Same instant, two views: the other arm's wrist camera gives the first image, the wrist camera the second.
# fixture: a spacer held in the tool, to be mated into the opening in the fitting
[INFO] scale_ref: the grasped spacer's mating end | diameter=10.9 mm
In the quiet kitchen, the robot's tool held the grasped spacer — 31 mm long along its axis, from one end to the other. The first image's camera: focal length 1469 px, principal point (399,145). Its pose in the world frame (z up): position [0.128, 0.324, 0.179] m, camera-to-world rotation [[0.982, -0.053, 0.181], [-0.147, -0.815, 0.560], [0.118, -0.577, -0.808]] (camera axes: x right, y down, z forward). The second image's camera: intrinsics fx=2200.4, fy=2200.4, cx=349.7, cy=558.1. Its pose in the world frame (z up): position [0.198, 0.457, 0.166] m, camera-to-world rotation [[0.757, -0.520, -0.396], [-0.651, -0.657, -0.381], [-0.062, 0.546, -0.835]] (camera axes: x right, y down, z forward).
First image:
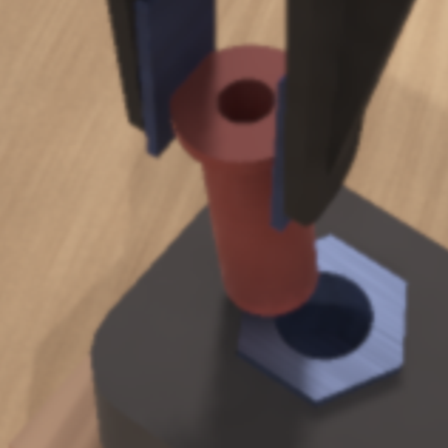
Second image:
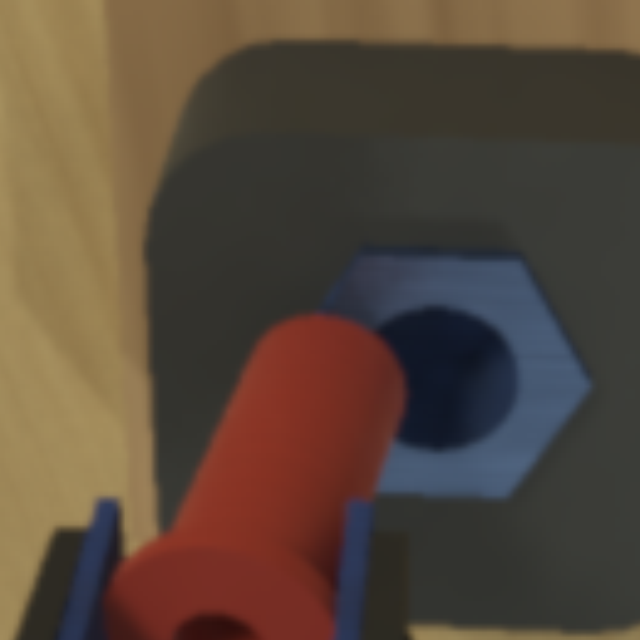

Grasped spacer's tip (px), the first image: (270,273)
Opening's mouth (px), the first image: (323,314)
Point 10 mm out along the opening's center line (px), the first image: (330,269)
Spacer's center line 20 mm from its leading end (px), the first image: (255,166)
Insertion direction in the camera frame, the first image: [-0.12, 0.58, 0.81]
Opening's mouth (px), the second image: (436,380)
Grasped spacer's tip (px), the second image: (326,386)
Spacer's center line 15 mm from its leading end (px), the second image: (278,506)
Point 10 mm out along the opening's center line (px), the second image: (432,453)
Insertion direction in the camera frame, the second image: [0.06, -0.55, 0.84]
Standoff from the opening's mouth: 2 mm
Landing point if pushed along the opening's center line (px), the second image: (328,376)
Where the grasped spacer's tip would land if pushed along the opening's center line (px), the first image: (270,280)
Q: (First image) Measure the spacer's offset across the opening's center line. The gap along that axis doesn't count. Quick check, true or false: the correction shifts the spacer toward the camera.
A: True
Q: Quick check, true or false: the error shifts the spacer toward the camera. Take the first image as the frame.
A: False
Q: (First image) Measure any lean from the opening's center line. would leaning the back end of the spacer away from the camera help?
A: no
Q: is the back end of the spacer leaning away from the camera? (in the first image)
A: yes
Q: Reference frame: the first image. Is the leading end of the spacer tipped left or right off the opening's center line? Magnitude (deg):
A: 7.4° right
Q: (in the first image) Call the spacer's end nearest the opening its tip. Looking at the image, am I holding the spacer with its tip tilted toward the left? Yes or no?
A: No
